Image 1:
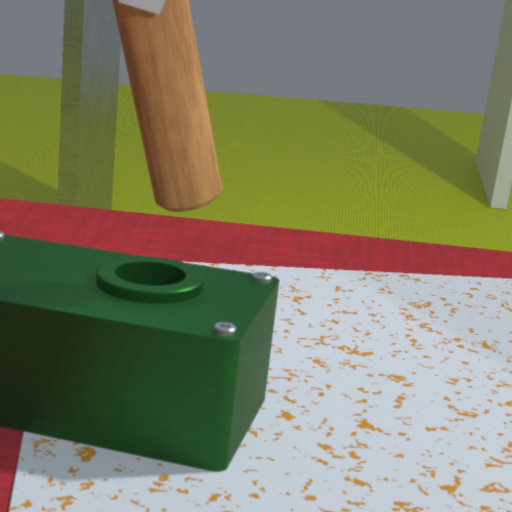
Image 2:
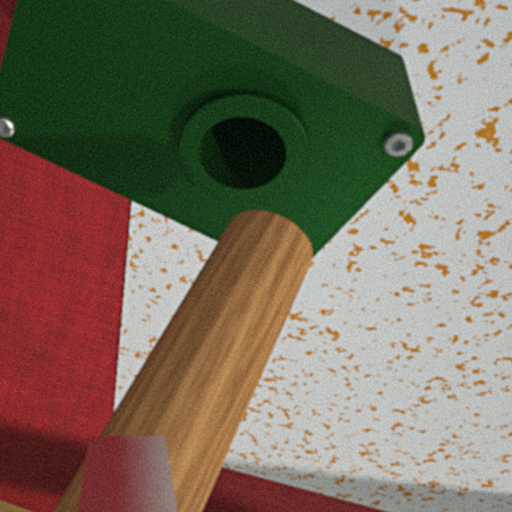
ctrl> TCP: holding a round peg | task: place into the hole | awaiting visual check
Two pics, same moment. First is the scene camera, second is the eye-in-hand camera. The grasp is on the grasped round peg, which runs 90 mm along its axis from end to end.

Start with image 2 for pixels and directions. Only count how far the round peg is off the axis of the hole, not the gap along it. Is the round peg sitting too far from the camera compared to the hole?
Yes
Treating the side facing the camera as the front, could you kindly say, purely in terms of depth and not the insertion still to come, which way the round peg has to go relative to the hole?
Toward the front
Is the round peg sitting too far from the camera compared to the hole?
Yes
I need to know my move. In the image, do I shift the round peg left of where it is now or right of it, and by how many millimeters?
Left of it, 9.5 mm
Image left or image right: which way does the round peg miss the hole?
Image right
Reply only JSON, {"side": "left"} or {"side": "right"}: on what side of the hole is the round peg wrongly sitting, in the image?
{"side": "right"}
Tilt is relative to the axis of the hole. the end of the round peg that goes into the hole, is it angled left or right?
right
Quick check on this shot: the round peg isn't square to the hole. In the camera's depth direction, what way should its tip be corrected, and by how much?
Away from the camera, 3.9°
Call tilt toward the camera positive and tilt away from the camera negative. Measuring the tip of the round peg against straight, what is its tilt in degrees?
+3.9°
